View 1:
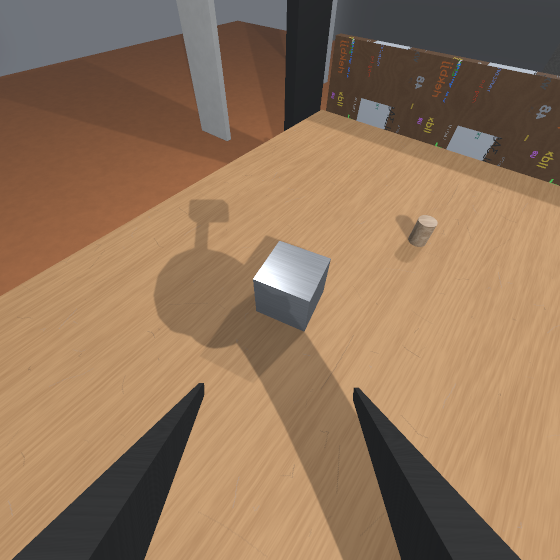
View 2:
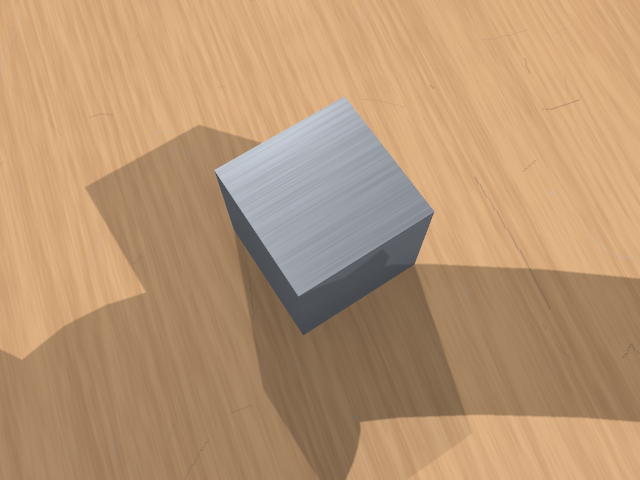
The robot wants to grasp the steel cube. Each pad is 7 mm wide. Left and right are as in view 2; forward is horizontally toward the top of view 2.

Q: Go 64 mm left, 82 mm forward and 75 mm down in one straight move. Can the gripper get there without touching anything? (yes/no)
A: yes
